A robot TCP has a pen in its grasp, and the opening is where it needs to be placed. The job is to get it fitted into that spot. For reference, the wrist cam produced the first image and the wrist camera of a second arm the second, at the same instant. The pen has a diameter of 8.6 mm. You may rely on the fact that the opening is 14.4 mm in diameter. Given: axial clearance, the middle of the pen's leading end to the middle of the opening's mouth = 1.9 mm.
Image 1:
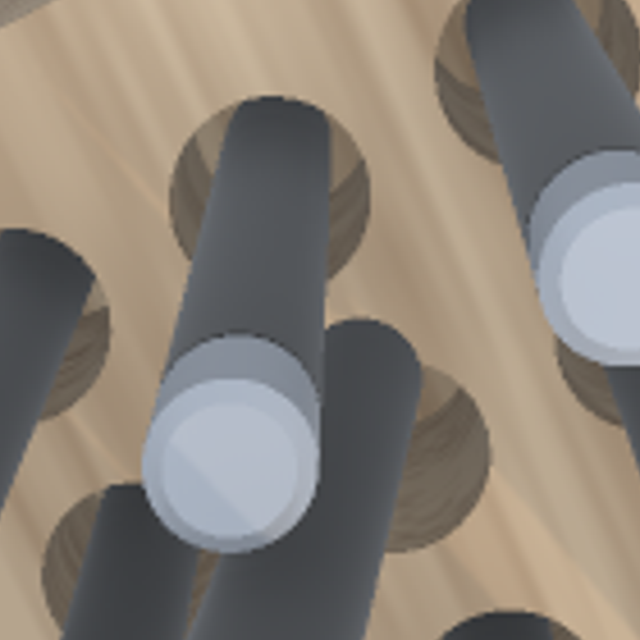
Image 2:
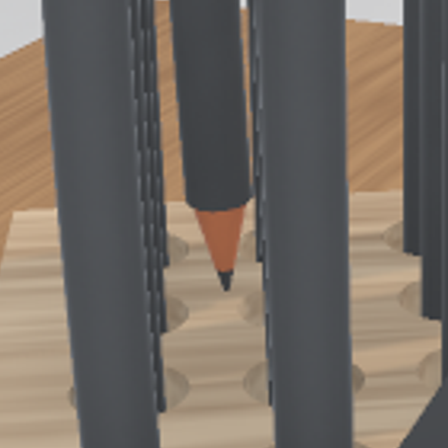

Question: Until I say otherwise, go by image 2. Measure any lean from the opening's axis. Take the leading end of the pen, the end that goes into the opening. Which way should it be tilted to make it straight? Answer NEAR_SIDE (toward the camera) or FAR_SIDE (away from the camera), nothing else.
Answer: NEAR_SIDE
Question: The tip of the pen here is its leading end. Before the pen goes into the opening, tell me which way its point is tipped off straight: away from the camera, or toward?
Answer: Away
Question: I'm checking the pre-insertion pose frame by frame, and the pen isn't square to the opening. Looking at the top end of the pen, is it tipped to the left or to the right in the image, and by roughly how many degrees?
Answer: To the left, about 2°
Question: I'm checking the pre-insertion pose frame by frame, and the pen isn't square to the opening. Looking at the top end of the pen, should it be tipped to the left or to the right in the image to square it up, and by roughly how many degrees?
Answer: To the right, about 2°
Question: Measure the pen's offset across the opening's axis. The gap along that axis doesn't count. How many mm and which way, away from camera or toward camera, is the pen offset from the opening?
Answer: 2.2 mm away from the camera.
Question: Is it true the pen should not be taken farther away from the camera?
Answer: Yes
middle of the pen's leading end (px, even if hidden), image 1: (371, 344)
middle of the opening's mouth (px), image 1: (391, 457)
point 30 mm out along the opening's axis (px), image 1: (396, 561)
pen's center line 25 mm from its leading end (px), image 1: (347, 417)
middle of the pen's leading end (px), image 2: (226, 289)
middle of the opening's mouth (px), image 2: (294, 306)
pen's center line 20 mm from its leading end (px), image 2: (214, 146)
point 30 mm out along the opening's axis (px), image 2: (287, 83)
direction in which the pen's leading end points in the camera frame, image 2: [-0.02, 0.87, 0.50]
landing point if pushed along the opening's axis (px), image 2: (227, 302)
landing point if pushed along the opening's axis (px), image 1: (371, 338)
